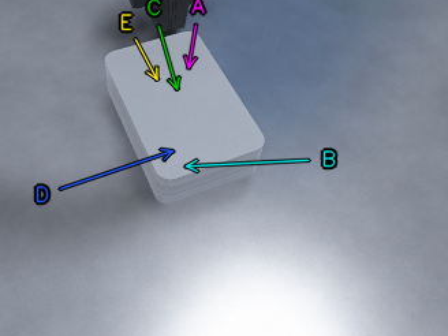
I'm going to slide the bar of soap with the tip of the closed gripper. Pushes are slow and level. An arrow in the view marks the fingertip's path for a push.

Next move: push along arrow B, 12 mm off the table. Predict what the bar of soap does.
It slides, and turns clockwise by about 40° (seen from above).
